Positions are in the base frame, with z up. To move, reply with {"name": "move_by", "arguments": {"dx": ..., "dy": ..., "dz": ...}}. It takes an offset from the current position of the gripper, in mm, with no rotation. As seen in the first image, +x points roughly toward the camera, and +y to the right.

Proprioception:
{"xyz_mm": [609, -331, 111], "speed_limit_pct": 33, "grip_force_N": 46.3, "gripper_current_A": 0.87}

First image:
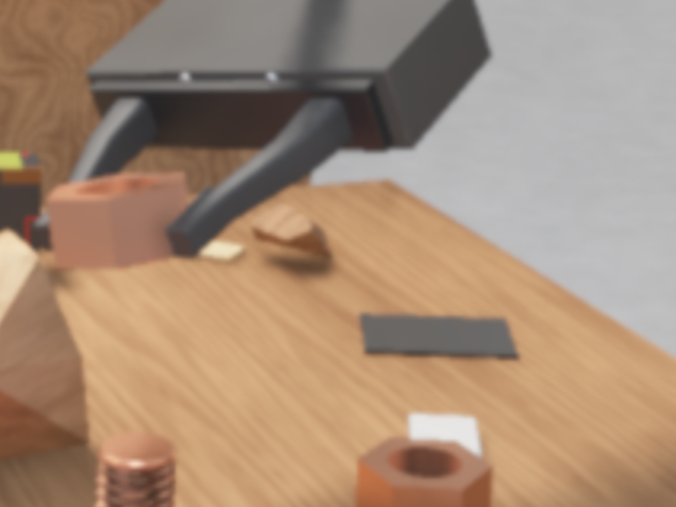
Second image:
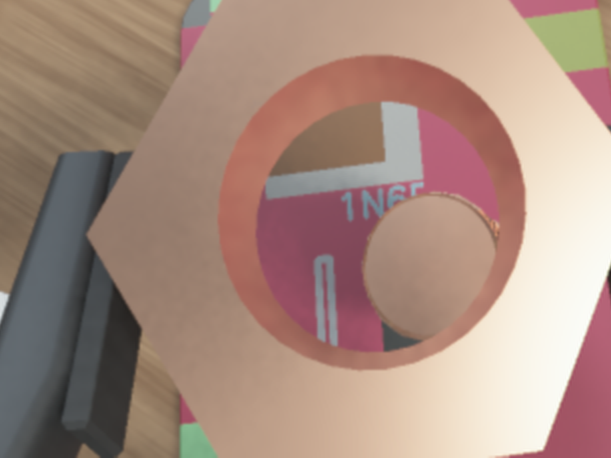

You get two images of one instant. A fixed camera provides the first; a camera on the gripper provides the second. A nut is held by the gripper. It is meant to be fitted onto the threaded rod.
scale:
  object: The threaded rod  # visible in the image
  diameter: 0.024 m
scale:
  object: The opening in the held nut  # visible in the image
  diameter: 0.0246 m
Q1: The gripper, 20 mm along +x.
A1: {"name": "move_by", "arguments": {"dx": 20, "dy": 0, "dz": 0}}
